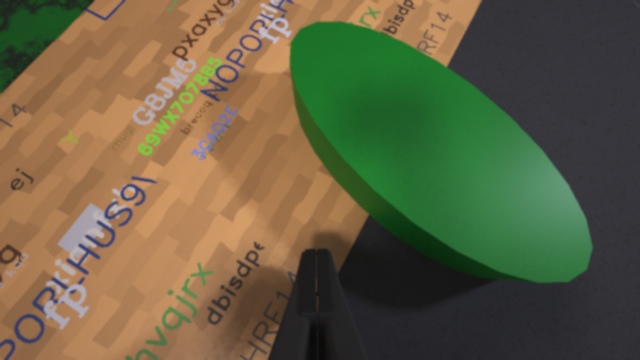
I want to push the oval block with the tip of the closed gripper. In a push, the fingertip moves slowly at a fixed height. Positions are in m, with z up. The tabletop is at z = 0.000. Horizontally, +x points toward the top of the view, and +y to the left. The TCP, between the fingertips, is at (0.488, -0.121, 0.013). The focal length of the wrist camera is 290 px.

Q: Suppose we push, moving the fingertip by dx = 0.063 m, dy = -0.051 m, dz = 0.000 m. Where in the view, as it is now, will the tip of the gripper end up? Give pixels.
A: (420, 139)

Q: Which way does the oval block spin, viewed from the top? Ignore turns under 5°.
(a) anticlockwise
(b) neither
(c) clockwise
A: b
